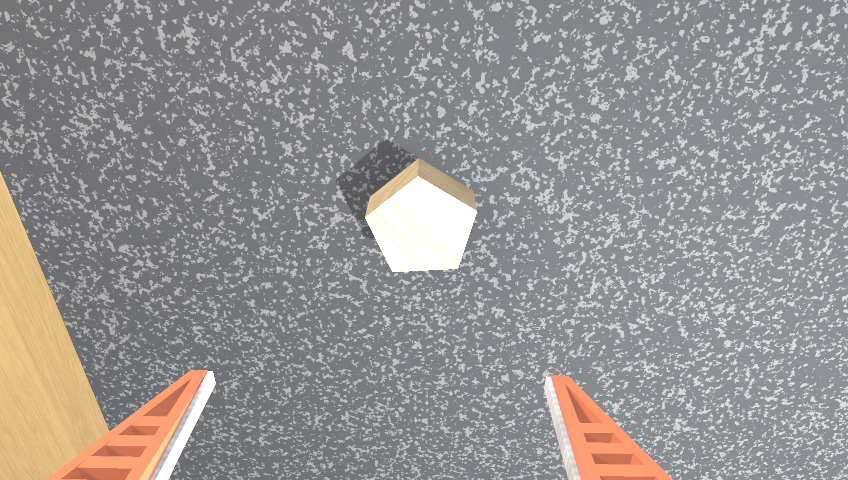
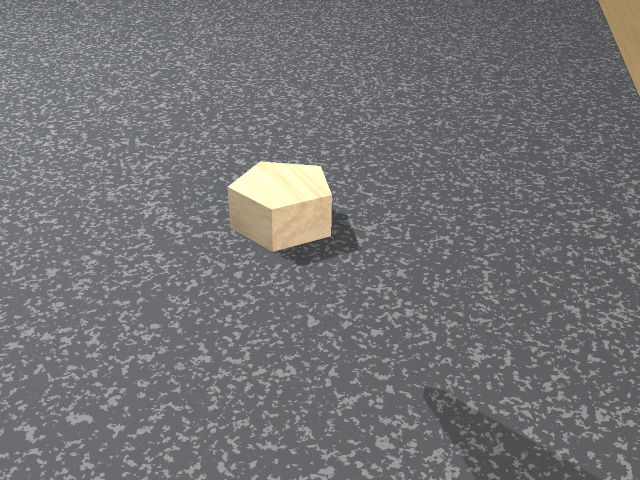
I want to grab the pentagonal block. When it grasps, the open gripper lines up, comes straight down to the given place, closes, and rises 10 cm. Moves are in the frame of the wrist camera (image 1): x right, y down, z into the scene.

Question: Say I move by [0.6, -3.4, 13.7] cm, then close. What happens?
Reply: It's held firmly, and lifts cleanly.

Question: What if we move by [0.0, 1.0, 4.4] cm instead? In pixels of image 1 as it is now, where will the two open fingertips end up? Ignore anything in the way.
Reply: [269, 371] and [511, 375]

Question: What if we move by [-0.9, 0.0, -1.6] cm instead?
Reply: [141, 396] and [520, 402]

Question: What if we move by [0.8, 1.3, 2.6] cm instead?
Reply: [280, 397] and [552, 401]
